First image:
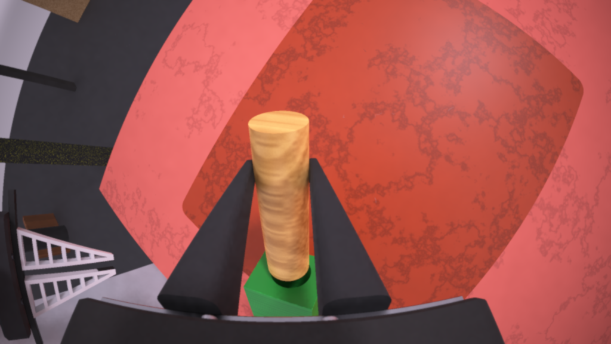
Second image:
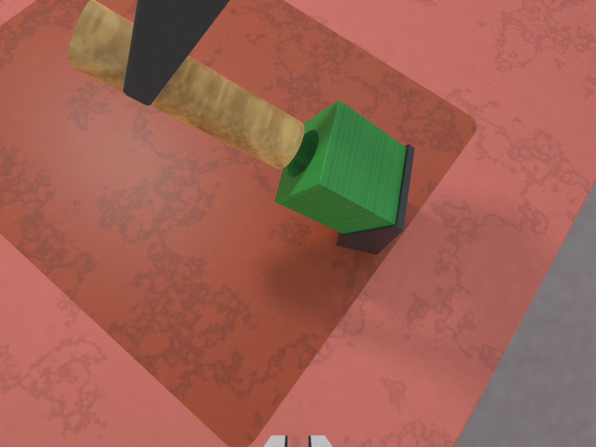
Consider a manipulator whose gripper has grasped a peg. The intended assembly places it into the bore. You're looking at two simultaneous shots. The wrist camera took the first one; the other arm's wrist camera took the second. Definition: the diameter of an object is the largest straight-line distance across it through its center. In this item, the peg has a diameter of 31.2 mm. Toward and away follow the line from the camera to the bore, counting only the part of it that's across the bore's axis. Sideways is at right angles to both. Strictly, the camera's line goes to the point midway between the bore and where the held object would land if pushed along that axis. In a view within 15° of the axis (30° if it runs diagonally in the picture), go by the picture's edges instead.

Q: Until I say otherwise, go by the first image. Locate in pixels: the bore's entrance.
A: (290, 271)
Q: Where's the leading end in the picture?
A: (288, 264)
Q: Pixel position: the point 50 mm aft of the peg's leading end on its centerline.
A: (284, 216)
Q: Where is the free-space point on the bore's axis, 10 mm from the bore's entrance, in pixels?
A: (290, 263)
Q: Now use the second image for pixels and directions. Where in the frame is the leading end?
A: (289, 145)
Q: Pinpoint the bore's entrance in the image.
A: (302, 153)
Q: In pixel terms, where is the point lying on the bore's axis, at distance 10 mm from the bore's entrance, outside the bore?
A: (289, 146)
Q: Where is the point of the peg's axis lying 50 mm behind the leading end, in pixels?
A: (212, 104)
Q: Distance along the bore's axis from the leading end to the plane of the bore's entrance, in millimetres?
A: 10.9 mm
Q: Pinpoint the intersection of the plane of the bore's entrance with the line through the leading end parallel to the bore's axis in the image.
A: (303, 153)
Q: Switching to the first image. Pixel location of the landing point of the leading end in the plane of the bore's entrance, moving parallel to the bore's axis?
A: (289, 272)
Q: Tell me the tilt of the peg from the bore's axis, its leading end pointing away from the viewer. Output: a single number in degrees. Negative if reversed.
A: -2
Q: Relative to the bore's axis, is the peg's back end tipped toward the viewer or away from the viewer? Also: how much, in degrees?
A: away, 2 degrees
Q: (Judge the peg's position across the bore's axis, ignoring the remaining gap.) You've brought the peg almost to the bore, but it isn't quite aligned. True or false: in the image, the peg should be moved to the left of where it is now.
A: False
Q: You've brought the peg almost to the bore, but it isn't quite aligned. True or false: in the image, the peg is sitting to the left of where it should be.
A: True
